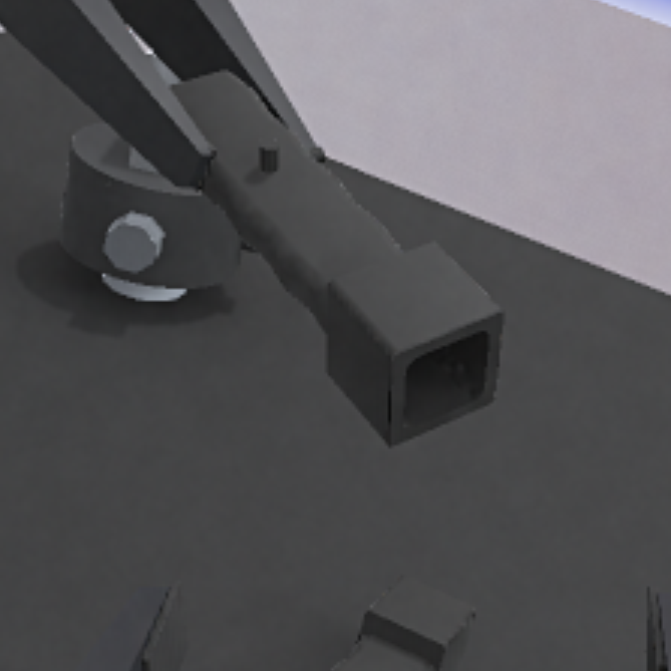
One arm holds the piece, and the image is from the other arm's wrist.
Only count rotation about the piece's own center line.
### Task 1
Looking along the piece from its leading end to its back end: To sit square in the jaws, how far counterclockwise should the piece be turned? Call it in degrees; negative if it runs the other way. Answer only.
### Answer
-24
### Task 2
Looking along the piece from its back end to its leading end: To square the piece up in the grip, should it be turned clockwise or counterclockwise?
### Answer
counterclockwise
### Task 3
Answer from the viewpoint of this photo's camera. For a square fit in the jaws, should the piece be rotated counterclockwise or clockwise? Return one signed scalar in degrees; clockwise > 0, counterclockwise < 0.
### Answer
24
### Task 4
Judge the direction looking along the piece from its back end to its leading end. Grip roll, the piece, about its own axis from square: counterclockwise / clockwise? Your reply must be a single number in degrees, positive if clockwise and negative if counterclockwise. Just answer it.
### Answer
24
